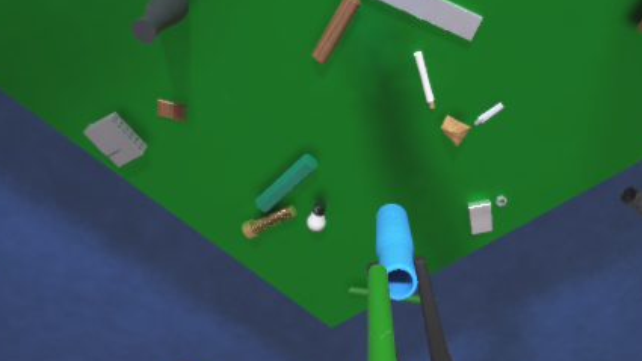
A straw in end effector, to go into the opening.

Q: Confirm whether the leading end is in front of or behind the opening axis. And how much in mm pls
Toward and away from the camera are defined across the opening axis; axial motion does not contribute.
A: 6 mm in front
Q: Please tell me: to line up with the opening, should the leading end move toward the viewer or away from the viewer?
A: Away
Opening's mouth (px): (398, 283)
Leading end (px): (377, 273)
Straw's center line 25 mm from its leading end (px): (379, 296)
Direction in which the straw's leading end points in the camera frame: [-0.05, -0.32, 0.95]
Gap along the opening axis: 0 mm
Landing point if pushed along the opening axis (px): (377, 273)
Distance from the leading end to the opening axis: 11 mm
